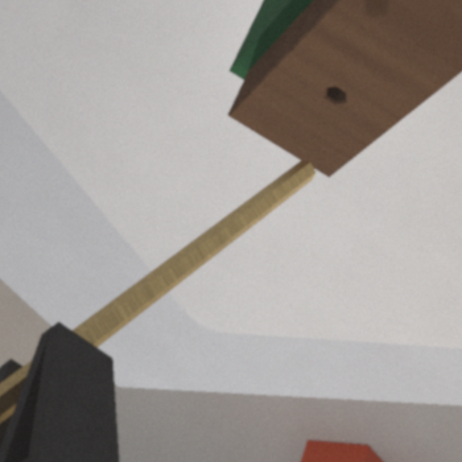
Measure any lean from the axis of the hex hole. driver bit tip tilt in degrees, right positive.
21
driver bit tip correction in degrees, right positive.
-21
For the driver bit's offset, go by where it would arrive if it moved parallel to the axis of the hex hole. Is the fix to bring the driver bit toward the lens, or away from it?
Away from the lens, 1 mm.
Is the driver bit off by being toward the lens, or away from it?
Toward the lens, 1 mm.
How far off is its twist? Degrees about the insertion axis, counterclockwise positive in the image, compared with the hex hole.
-13
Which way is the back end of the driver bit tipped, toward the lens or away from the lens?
Toward the lens
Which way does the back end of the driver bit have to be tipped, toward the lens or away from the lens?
Away from the lens
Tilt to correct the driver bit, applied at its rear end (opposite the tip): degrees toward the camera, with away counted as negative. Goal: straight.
-17°
